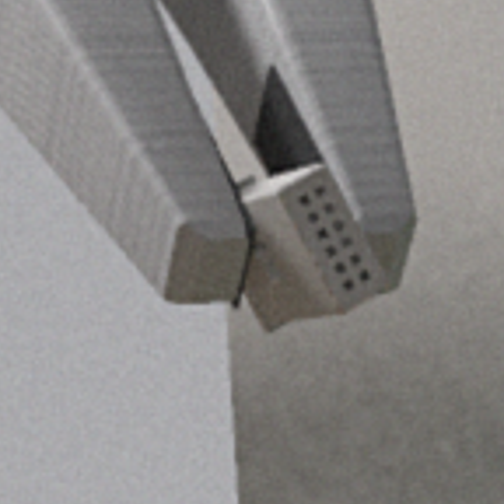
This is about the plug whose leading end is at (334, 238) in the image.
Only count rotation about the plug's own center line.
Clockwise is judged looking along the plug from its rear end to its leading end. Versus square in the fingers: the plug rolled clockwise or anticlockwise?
Clockwise

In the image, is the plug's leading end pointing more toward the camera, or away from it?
Toward
